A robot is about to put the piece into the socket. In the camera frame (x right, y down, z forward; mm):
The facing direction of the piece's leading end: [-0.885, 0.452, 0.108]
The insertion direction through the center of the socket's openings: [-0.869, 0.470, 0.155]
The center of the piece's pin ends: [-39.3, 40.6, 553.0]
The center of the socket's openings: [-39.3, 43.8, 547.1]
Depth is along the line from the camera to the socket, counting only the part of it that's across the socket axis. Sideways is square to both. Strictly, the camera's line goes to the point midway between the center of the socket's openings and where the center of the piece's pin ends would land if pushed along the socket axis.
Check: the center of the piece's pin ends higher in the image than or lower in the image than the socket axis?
Higher
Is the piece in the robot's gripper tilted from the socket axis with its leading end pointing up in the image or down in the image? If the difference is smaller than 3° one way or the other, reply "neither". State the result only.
neither
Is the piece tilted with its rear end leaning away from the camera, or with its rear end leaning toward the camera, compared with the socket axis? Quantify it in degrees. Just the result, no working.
Away, 3°
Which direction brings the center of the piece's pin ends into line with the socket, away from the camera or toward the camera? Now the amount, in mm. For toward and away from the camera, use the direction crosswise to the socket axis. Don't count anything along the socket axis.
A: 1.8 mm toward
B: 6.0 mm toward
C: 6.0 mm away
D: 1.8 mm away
B
